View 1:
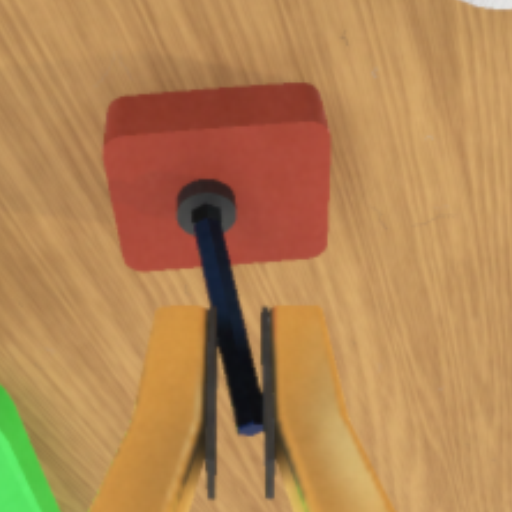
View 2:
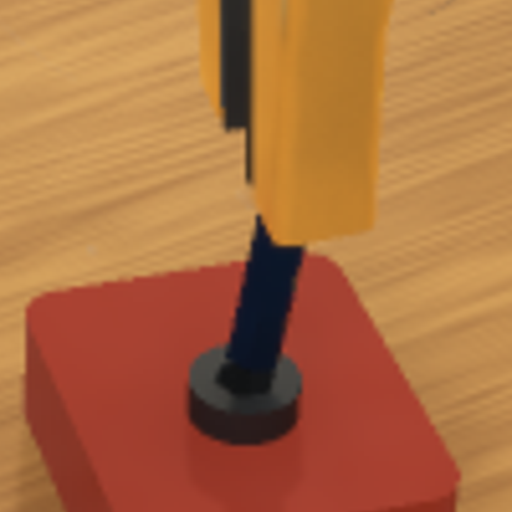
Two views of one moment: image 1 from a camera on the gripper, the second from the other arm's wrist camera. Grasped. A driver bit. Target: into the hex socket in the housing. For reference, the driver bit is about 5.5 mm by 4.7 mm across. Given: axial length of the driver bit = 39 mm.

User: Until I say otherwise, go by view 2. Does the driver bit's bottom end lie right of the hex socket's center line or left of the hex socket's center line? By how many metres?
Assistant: 0.0005 m right
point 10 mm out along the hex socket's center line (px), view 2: [251, 293]
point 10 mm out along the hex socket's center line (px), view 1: [208, 255]
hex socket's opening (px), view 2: [245, 377]
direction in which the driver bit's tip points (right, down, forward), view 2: [-0.19, 0.88, 0.43]
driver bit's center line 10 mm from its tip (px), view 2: [273, 266]
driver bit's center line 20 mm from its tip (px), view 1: [228, 323]
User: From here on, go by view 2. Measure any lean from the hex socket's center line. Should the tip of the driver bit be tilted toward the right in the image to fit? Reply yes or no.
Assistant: yes
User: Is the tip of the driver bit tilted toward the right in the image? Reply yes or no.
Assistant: no
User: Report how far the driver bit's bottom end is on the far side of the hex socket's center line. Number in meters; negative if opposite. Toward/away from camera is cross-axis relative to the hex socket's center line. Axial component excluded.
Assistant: 0.0002
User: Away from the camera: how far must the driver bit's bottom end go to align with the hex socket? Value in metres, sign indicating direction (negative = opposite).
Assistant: -0.0002
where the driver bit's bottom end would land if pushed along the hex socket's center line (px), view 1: [206, 218]
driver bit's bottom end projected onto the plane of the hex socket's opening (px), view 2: [250, 376]
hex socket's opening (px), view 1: [206, 216]
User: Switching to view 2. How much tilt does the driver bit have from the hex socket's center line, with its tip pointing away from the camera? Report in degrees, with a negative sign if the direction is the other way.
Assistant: -11
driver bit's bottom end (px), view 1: [207, 225]
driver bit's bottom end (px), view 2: [252, 360]
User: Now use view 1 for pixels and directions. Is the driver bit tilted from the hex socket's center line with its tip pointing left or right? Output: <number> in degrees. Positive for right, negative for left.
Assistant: -8
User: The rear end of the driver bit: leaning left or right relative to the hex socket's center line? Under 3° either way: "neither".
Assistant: right
